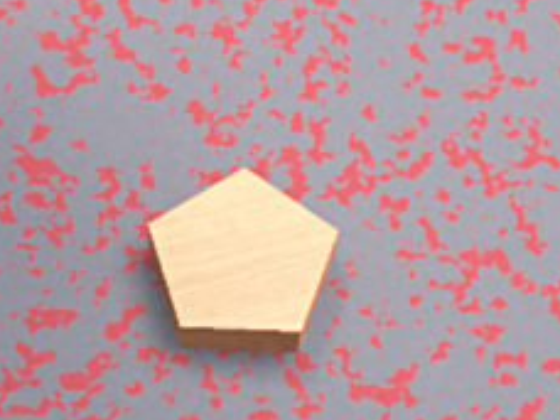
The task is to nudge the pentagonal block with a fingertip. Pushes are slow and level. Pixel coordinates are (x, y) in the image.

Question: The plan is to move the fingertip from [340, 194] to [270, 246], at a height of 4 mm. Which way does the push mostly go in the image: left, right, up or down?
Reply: left

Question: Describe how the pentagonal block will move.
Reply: It slides along with almost no turn.
